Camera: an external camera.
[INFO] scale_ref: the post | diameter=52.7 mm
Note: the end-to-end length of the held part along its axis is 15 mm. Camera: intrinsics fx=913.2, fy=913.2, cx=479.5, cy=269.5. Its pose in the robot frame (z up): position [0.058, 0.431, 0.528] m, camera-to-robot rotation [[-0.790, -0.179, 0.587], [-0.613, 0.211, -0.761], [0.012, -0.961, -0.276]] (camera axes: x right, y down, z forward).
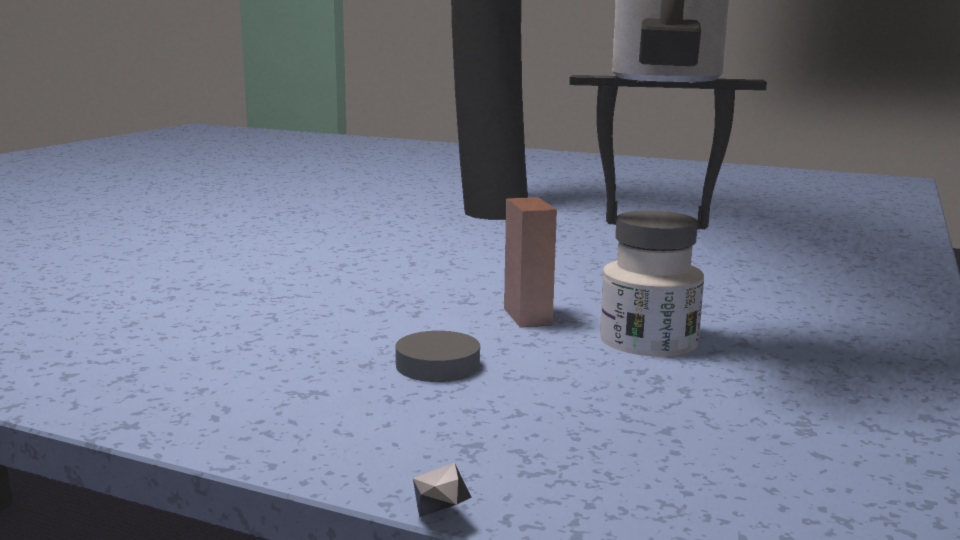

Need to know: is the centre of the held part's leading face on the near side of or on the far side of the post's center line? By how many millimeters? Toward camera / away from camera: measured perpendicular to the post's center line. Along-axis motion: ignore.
Hard to tell from this view: somewhere between 10.0 mm to the near side and 3.0 mm to the far side. I'd look again from closer, or from another side.

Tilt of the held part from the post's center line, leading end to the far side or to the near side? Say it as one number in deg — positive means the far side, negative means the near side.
0

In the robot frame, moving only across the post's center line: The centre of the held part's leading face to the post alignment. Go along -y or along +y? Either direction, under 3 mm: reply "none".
none

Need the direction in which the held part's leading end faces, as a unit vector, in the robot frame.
[0.00, 0.00, -1.00]

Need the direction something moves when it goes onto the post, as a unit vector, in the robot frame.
[0.00, 0.00, -1.00]

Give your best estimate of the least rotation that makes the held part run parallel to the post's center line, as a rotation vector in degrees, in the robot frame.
[0, 0, 0]

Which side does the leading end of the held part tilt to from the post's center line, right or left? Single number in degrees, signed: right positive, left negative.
0
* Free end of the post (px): [655, 242]
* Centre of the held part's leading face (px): [655, 239]
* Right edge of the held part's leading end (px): [696, 241]
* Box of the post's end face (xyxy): [620, 233, 691, 251]
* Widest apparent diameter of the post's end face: 71 px
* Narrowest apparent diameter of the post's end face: 17 px
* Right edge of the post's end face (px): [691, 244]
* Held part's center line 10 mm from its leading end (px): [656, 225]
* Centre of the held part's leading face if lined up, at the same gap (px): [655, 239]
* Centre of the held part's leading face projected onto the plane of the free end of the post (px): [655, 242]
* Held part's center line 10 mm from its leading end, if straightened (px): [656, 225]
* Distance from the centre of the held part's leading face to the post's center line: 0.0 mm
